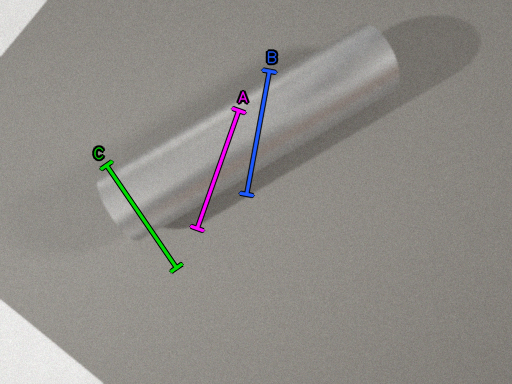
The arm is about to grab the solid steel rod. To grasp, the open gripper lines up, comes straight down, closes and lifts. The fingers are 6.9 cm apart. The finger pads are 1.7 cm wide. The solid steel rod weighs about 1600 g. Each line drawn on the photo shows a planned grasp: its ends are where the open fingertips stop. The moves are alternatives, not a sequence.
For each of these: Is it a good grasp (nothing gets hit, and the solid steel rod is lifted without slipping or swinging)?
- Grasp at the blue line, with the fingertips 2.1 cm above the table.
No.
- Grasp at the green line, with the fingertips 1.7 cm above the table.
No.
